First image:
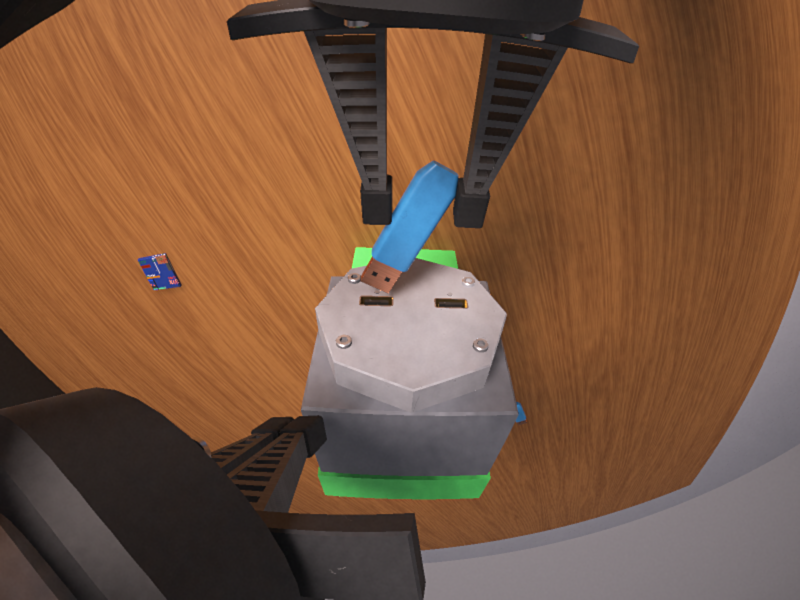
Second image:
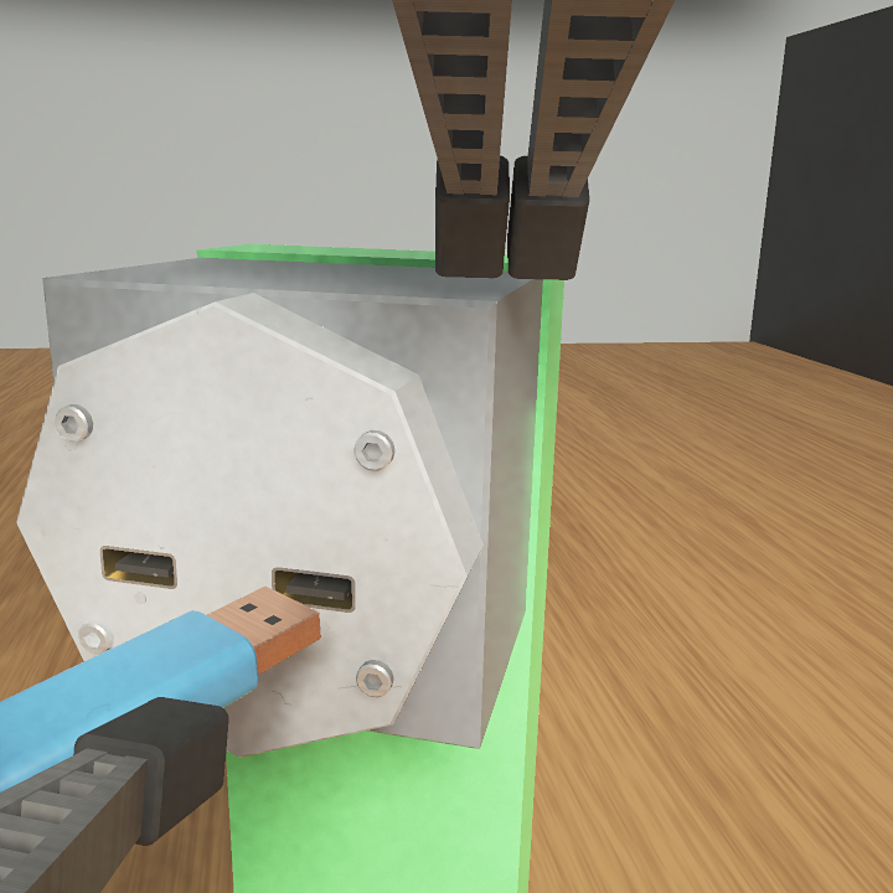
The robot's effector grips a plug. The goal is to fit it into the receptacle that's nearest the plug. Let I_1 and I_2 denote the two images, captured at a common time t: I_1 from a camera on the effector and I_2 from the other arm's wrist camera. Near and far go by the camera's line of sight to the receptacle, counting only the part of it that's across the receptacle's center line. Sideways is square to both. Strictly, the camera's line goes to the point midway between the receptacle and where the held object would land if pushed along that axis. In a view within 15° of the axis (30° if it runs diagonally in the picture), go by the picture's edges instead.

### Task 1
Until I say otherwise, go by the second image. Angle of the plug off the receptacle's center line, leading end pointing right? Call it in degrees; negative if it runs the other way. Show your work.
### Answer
Leading end at [293, 611]
30 mm back along its center line: [101, 713]
If it were straight, that would be at [187, 729]
The difference has a component of 77.6 px left
At about 8.59 px/mm, that's 77.6 / 8.59 = 9.0 mm
Its back end leans asin(9.0 / 30) = 17° that way, so its leading end points right
Final answer: 17
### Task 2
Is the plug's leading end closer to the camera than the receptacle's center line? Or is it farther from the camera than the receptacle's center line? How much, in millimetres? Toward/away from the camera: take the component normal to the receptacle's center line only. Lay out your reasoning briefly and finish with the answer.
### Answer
The second image: leading end at [293, 611], receptacle at [313, 589]
The first image: leading end at [374, 284], receptacle at [376, 300]
Let g be the gap along the axis, d the offset away from the second image's camera, and s the offset to the right in the second image
s ≈ -0.1 mm
In the second image it looks 4.1 mm out along the axis: 0.55 g + 0.83 d = 4.1
In the first image it looks -0.6 mm across the axis (right is positive): 0.68 d - 0.74 s = -0.6
Solving: g = 9.0 mm, d = -1.0 mm
Final answer: 1.0 mm closer
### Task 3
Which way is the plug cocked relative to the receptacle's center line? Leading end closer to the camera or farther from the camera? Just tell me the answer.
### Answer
Closer
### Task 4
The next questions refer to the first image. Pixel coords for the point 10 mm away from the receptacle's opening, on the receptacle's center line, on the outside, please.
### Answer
[376, 281]
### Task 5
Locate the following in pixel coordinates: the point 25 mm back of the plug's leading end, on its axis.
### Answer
[405, 232]
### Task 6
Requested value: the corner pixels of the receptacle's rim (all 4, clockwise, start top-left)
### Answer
[361, 296], [392, 297], [391, 305], [359, 304]
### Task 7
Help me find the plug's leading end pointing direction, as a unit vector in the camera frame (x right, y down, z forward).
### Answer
[-0.47, 0.71, 0.51]
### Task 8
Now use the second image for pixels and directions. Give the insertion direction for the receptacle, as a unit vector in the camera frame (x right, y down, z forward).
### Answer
[0.23, -0.27, 0.94]
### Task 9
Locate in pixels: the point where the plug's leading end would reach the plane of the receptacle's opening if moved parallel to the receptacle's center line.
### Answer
[316, 585]
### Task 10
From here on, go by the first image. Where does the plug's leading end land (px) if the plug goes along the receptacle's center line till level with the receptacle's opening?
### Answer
[374, 302]
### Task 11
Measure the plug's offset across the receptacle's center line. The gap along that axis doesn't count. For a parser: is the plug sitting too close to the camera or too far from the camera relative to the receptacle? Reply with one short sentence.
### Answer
It is too close to the camera.
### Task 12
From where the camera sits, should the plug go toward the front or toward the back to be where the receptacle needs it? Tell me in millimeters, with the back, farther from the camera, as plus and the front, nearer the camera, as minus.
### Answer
+0.7 mm
